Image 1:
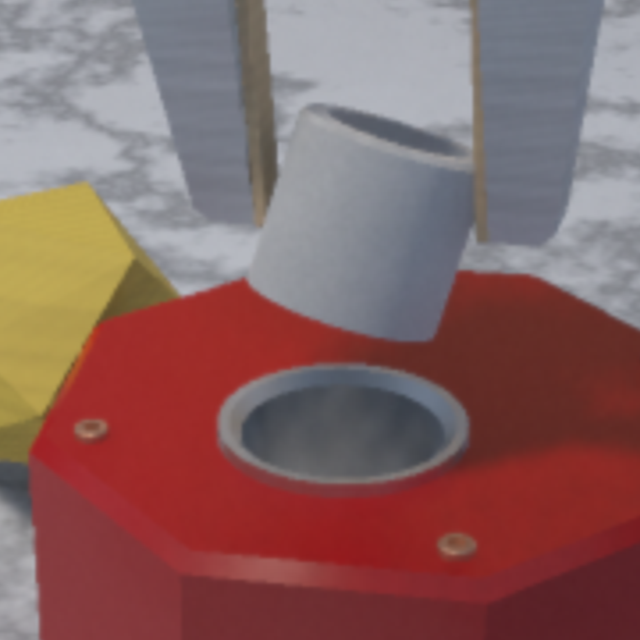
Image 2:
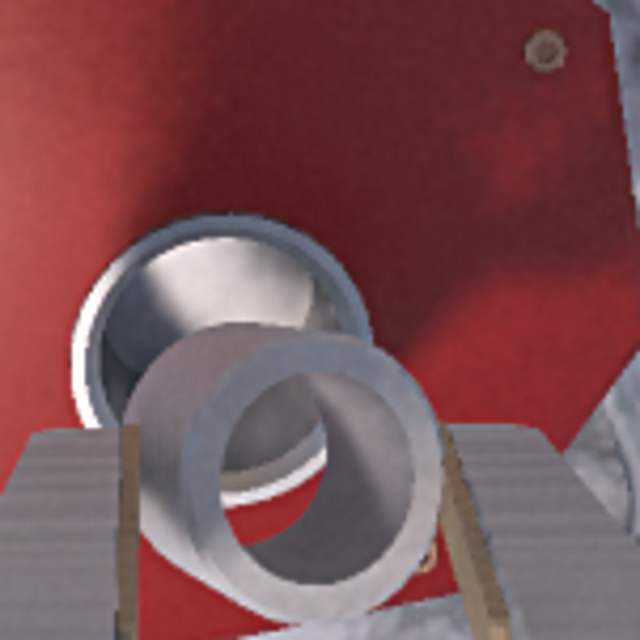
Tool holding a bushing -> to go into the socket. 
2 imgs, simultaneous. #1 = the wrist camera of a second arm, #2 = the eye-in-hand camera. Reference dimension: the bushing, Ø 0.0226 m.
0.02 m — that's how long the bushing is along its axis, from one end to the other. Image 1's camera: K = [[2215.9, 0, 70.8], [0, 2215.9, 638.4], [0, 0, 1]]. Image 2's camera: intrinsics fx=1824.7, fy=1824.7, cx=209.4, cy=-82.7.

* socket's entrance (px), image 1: (342, 421)
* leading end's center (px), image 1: (340, 305)
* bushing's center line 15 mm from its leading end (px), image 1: (382, 180)
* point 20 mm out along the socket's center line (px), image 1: (347, 268)
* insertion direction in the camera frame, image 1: [0.04, 0.83, 0.56]
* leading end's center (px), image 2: (240, 449)
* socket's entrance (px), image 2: (223, 362)
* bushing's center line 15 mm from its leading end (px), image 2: (296, 469)
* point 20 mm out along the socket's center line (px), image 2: (245, 447)
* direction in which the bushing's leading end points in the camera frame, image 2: [-0.29, 0.17, 0.94]
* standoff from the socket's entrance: 16 mm
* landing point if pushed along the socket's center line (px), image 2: (223, 381)
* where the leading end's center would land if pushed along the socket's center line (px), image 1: (337, 428)
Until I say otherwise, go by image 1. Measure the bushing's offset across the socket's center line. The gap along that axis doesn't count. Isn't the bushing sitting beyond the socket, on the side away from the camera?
No
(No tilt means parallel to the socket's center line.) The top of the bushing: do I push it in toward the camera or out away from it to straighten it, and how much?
In toward the camera, 13 degrees
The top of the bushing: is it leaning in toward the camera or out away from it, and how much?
Out away from the camera, 13 degrees
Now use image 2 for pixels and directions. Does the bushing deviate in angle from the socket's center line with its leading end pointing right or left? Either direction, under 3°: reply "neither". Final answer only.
left
